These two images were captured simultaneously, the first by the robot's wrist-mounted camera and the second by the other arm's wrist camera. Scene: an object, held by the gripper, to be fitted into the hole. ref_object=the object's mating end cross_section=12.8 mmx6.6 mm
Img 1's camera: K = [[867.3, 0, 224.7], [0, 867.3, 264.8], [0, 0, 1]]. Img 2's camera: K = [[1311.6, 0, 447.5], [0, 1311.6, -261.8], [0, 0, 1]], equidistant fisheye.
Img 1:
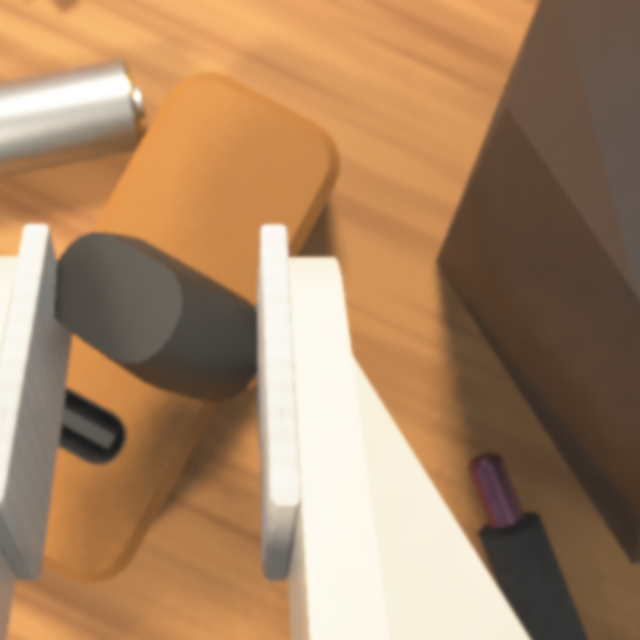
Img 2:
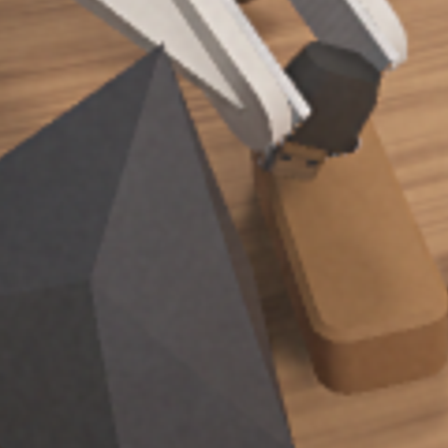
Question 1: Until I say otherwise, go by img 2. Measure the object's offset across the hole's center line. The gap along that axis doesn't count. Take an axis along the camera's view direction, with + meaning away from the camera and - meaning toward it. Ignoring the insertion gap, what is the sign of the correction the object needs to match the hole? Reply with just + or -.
+
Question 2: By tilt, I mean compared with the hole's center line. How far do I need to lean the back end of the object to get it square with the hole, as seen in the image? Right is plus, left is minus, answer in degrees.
-27.6°
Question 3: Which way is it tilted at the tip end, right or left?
left
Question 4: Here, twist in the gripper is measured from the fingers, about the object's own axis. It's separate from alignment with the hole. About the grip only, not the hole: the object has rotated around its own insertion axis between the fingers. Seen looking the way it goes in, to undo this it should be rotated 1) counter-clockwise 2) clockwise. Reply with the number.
1
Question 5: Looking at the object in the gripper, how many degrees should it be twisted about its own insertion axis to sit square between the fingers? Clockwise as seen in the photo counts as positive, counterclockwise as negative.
-33.0°
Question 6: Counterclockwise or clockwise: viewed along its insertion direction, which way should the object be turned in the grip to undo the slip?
It should be turned counterclockwise in the grip.
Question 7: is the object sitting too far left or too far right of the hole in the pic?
too far left
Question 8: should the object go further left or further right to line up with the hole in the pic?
further right
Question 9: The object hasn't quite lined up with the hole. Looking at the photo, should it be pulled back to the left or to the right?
It should be pulled back to the right.
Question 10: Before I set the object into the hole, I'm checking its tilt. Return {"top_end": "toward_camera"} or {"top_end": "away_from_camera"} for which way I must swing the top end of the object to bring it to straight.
{"top_end": "toward_camera"}
